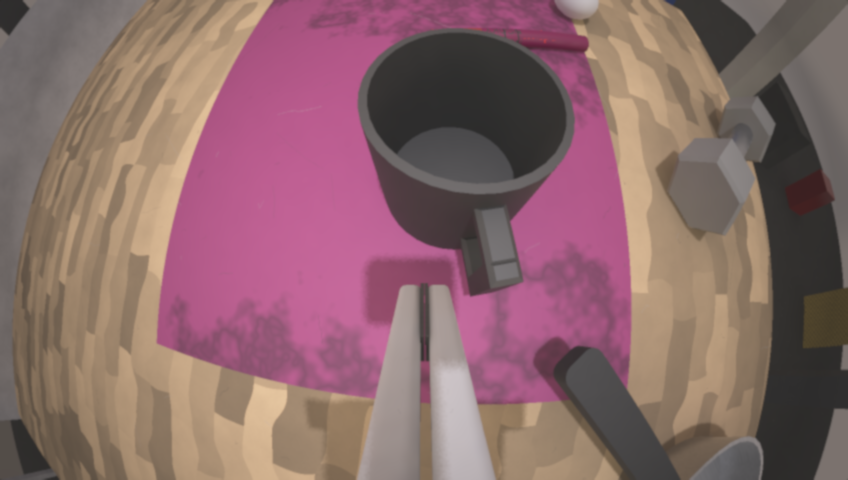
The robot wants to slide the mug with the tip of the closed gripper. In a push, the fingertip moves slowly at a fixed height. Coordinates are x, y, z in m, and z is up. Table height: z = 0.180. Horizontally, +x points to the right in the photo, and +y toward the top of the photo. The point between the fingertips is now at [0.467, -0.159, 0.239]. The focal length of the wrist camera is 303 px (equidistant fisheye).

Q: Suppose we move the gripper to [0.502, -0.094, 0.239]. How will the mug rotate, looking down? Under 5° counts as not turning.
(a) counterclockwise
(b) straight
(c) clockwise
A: a
